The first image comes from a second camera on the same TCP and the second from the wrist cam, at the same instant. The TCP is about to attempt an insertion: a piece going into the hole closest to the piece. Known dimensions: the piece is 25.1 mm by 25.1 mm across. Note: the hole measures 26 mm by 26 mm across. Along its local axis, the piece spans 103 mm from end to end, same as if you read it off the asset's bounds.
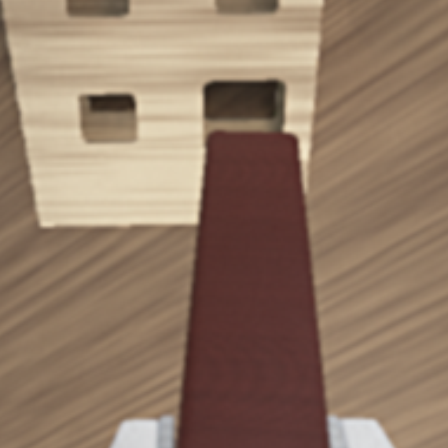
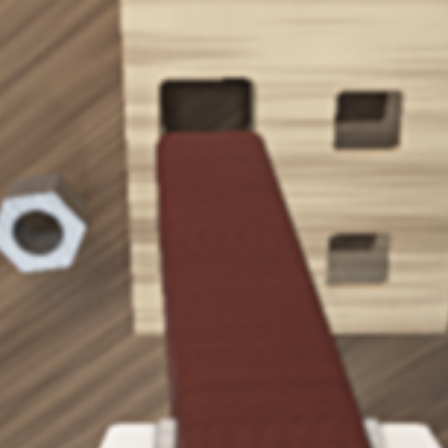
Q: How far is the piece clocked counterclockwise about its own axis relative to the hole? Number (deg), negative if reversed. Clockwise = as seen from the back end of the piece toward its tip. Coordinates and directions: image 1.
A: -1
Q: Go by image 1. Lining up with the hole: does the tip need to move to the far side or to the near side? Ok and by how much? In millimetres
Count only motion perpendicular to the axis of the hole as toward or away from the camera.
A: 1.2 mm to the far side
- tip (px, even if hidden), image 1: (250, 168)
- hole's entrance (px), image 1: (243, 117)
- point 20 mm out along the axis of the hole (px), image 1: (248, 151)
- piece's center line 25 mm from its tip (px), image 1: (250, 224)
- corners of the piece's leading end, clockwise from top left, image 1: (209, 130), (296, 133), (289, 202), (208, 199)
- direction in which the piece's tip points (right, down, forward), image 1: [0.07, -0.56, 0.82]
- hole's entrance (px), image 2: (207, 123)
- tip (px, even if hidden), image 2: (209, 180)
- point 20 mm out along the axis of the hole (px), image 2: (208, 156)
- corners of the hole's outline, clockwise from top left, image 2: (157, 78), (257, 77), (255, 167), (159, 168)
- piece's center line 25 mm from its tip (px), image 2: (220, 235)
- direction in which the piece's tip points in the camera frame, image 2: [-0.07, -0.38, 0.92]
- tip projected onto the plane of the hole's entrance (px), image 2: (207, 127)
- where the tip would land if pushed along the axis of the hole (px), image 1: (243, 113)
